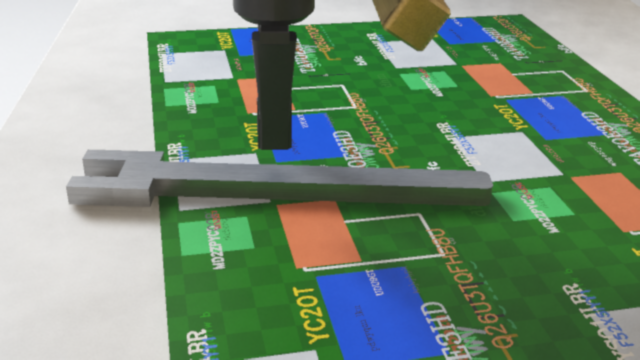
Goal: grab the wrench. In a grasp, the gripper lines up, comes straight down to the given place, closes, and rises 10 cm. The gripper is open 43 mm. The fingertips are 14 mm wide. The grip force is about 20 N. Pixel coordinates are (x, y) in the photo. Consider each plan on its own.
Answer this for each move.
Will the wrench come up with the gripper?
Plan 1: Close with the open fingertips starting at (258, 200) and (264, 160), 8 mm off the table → Yes.
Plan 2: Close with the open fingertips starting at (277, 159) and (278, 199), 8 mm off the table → Yes.
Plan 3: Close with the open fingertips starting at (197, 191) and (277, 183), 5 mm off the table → No.
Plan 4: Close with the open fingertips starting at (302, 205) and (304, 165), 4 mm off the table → Yes.
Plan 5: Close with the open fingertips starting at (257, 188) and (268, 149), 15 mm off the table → No.
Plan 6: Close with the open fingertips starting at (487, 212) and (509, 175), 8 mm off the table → No.
